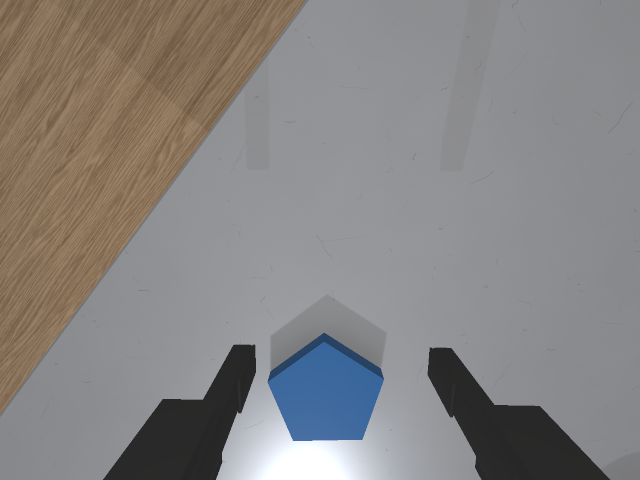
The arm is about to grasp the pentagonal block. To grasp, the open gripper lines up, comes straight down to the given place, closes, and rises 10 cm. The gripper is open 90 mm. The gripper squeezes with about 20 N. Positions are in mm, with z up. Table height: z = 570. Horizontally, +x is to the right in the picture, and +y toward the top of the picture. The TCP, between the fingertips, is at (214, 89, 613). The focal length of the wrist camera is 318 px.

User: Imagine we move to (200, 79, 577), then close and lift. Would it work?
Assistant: No

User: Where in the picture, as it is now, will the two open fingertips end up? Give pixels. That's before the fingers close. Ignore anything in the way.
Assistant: (246, 342) and (386, 344)

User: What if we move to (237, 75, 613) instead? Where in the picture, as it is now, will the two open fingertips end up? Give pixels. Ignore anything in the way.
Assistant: (299, 383) and (469, 386)
